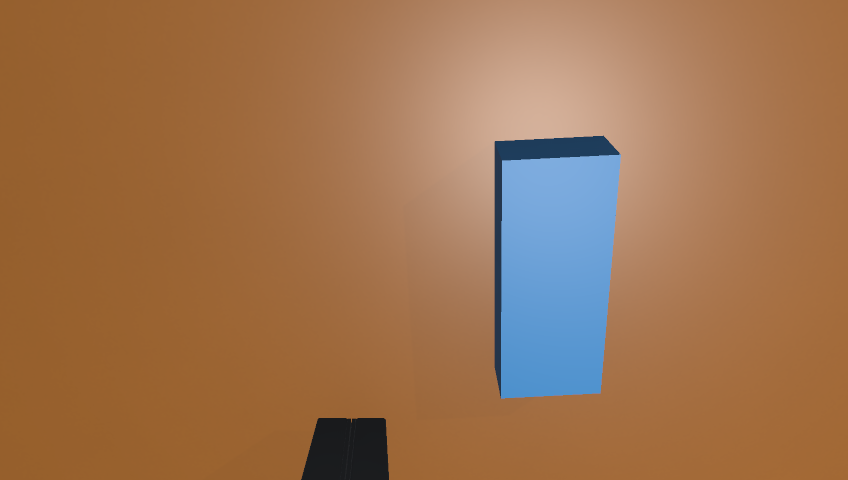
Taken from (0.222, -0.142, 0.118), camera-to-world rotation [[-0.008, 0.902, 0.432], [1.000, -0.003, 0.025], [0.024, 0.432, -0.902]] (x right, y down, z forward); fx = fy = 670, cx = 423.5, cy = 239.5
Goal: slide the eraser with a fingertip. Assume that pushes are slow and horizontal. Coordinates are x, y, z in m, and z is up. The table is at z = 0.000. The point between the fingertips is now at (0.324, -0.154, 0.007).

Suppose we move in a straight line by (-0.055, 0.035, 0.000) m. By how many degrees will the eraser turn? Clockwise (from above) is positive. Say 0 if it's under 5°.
13
